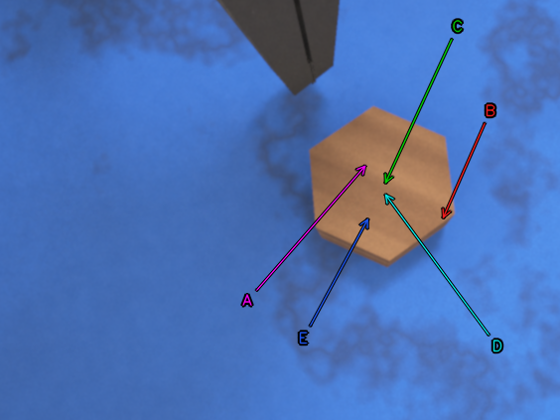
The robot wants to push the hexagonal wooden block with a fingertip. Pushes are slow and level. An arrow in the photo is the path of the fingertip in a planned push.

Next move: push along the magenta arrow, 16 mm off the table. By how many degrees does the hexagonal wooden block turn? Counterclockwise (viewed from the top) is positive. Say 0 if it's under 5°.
-27
